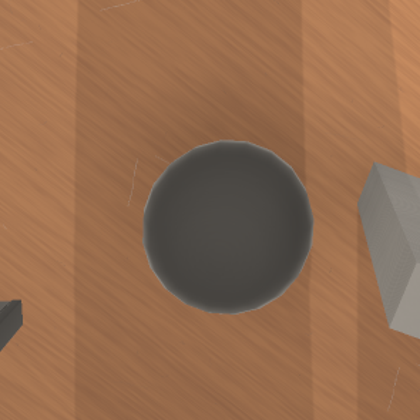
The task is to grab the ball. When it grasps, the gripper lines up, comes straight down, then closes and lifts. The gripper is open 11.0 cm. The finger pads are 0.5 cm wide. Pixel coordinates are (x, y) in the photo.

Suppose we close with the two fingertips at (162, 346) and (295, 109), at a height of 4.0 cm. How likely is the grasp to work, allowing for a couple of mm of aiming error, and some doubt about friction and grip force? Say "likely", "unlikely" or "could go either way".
likely
